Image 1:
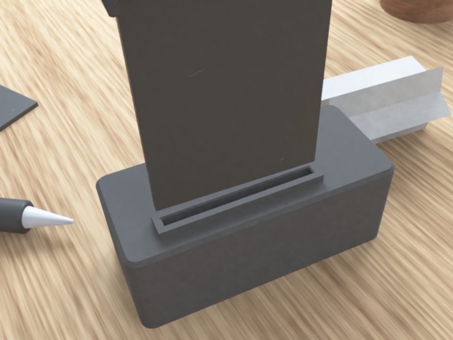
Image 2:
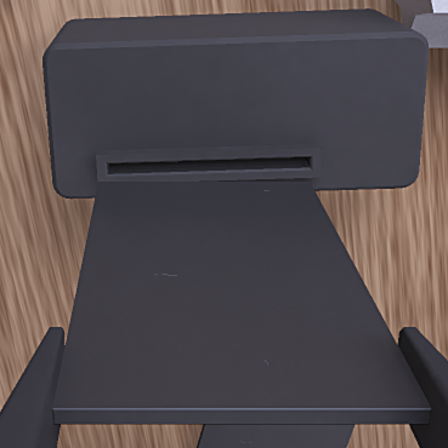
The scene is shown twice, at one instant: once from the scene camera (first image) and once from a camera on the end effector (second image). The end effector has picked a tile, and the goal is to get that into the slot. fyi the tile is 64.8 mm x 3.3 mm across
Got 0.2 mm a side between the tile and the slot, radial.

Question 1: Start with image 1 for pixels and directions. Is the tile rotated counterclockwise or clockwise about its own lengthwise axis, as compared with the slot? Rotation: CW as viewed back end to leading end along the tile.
Clockwise

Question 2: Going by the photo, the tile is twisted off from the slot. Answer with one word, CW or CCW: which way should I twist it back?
CCW

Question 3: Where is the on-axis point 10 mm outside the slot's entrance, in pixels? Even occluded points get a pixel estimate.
x=239, y=176

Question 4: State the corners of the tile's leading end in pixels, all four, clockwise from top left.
x=153, y=205, x=310, y=156, x=314, y=161, x=156, y=211

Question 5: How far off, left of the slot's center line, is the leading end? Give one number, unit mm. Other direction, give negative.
1.0

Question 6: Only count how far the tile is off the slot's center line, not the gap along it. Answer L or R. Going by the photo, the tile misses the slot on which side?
L

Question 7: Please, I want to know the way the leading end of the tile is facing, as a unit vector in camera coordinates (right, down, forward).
[0.04, 0.71, 0.70]

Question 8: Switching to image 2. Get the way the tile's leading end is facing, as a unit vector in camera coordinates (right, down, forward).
[0.00, -0.28, 0.96]

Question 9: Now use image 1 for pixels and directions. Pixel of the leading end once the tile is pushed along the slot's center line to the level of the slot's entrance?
x=237, y=200

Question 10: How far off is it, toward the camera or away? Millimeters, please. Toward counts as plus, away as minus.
+3.2 mm

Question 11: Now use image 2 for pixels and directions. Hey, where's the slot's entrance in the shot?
x=208, y=166

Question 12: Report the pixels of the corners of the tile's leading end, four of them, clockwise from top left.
x=98, y=181, x=310, y=181, x=309, y=191, x=98, y=191

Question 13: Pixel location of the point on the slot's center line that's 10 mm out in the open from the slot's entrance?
x=211, y=178

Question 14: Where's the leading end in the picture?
x=204, y=186

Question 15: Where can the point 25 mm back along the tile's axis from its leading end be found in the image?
x=210, y=223

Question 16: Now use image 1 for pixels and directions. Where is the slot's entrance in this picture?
x=239, y=194

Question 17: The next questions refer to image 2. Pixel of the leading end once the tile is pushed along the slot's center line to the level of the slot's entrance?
x=201, y=173

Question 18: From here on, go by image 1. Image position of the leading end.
x=236, y=182
